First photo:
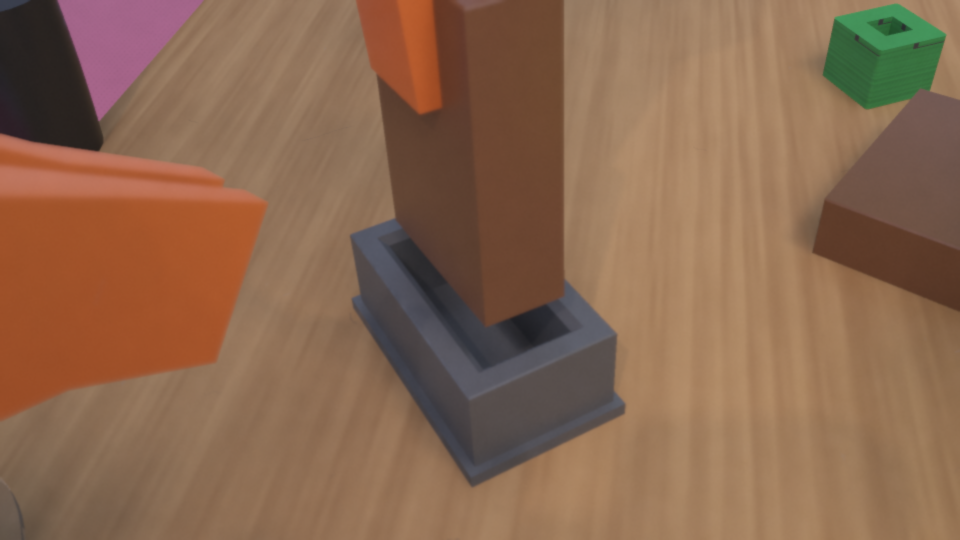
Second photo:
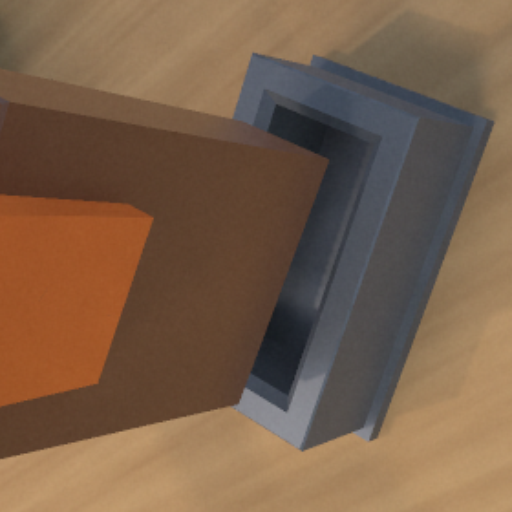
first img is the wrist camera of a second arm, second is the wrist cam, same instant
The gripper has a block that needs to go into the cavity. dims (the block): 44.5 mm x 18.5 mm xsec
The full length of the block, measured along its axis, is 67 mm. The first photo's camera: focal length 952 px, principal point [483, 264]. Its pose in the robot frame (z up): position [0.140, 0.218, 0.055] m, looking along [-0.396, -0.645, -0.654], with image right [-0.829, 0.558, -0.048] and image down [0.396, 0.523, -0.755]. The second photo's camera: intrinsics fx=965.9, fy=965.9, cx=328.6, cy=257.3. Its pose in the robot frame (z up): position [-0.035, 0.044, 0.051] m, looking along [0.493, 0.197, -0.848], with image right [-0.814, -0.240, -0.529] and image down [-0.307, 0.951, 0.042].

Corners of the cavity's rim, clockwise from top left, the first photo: [387, 239], [467, 209], [571, 324], [482, 363]
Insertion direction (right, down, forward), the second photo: [0.53, -0.04, 0.85]
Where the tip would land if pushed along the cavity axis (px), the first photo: [476, 285]
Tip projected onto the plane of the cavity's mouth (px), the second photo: [270, 260]

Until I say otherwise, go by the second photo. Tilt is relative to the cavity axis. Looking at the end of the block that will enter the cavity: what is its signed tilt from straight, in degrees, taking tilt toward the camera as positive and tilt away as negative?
-3°

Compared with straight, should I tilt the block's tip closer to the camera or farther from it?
Closer to the camera.

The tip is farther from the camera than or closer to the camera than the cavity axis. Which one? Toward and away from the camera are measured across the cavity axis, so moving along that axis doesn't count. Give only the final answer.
Farther

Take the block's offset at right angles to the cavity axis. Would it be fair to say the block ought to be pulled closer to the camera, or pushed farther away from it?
pulled
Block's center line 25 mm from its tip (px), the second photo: [145, 263]
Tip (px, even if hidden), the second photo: [242, 262]
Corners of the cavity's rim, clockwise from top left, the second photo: [269, 102], [368, 143], [282, 397], [194, 344]
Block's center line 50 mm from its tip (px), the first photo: [459, 46]

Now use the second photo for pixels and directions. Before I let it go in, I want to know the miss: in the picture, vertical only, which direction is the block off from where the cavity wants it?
Down

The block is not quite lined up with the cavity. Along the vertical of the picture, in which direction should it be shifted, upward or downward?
Upward
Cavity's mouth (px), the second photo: [275, 250]

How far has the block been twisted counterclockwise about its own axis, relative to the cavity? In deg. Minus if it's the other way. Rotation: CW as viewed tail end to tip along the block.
0
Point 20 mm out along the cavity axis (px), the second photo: [203, 255]
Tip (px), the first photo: [475, 257]
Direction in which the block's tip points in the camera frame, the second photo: [0.49, 0.00, 0.87]

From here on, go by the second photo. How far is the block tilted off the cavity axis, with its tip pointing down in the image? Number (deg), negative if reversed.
2

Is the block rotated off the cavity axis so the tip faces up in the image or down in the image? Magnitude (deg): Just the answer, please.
Down, 2°
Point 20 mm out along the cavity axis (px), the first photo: [469, 210]
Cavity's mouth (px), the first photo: [474, 279]

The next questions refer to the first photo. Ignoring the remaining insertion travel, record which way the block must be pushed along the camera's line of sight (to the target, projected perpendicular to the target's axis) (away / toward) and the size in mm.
Away, 2 mm

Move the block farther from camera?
Yes
